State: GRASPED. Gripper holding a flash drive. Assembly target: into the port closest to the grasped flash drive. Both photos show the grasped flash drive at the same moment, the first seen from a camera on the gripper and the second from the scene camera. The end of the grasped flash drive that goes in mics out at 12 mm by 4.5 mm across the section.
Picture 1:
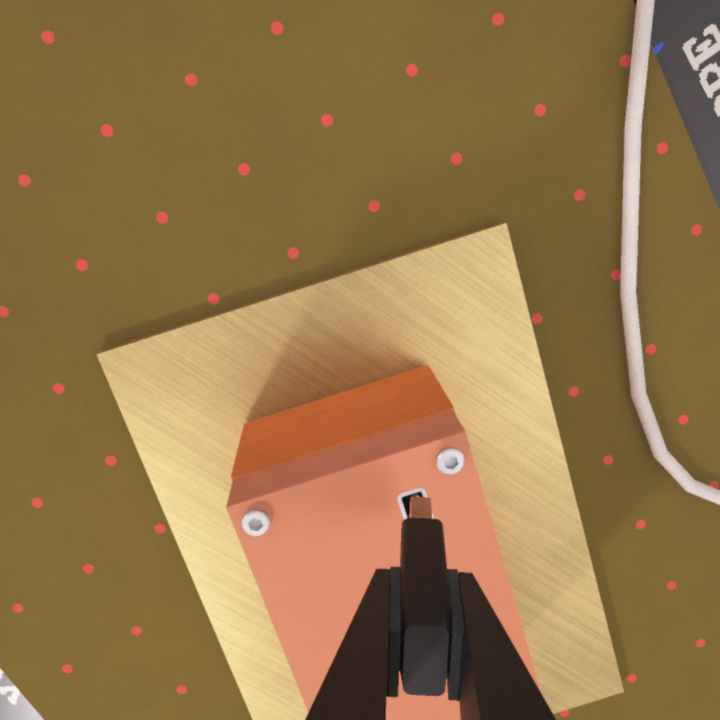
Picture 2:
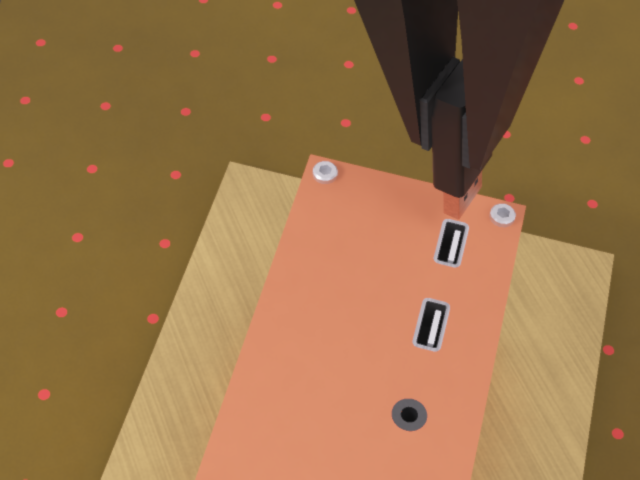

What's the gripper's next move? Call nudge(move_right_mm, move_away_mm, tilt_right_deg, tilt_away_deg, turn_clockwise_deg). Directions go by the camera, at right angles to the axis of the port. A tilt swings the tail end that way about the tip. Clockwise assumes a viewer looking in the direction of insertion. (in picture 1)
nudge(-0.1, 5.4, 8, -2, -18)
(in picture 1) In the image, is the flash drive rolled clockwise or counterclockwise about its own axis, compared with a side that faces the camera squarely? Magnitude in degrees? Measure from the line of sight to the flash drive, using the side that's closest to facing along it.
Clockwise, 4°
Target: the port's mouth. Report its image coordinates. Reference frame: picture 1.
[418, 516]
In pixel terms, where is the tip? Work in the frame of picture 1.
[419, 520]
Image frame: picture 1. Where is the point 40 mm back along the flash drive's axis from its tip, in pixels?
[424, 648]
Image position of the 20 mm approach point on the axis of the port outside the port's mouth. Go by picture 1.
[432, 561]
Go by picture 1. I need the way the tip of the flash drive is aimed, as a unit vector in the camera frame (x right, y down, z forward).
[0.06, -0.33, 0.94]
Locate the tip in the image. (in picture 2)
[462, 200]
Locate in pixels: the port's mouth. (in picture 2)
[451, 242]
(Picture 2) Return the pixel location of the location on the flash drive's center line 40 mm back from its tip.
[463, 91]
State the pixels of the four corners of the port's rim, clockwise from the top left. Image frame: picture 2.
[446, 221], [466, 225], [456, 265], [436, 260]
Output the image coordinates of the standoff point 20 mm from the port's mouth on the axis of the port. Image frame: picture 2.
[463, 195]
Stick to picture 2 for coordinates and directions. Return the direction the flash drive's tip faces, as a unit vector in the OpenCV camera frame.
[0.10, 0.56, 0.82]
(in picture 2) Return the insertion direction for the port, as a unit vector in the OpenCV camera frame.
[-0.05, 0.56, 0.83]
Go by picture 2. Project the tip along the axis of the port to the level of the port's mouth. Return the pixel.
[455, 226]
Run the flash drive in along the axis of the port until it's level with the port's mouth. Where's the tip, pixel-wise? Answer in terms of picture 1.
[412, 497]
